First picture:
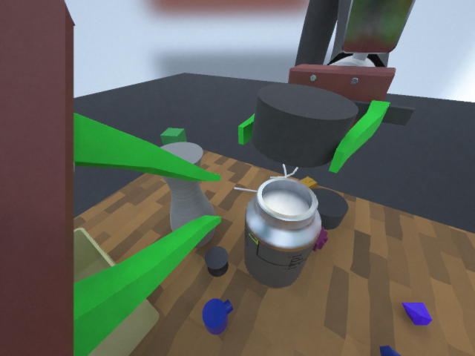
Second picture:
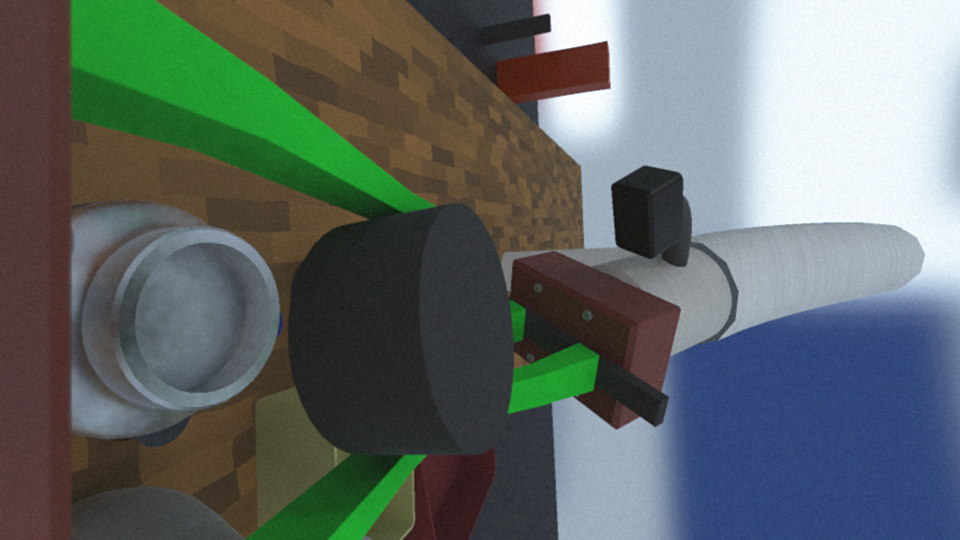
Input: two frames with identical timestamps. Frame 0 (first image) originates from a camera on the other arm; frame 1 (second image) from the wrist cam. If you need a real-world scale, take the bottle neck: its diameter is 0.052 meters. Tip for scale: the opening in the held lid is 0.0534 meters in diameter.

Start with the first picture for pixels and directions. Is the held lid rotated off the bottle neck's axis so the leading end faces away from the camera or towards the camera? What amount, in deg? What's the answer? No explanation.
away, 2°
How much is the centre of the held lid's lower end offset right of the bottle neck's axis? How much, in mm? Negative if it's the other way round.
-4.6
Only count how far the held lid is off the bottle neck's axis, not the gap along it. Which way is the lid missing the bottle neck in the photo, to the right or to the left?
It's missing it to the left.
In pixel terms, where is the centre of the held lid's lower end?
(291, 141)
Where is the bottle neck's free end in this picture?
(286, 195)
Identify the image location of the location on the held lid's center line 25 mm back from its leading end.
(303, 105)
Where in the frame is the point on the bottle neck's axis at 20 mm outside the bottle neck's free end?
(290, 178)
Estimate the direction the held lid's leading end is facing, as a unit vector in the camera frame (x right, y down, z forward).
[-0.07, 0.73, 0.68]
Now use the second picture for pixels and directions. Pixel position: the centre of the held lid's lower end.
(370, 334)
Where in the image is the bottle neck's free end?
(213, 316)
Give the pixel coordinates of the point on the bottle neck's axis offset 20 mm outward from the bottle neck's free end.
(268, 316)
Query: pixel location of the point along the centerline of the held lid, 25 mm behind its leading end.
(461, 325)
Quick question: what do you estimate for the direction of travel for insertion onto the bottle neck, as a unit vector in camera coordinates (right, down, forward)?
[-0.94, 0.03, 0.33]
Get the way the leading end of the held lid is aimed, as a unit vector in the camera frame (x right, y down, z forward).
[-0.94, 0.13, 0.32]
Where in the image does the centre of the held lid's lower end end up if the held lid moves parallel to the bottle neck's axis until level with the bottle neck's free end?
(218, 331)
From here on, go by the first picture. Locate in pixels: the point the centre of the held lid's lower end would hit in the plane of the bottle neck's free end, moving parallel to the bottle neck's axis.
(281, 194)
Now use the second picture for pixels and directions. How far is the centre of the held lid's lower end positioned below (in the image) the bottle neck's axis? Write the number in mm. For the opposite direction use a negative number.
4.2
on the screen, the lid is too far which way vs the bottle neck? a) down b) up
a
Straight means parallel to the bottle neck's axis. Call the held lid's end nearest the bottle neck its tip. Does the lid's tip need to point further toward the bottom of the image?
No
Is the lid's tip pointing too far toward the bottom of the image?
Yes
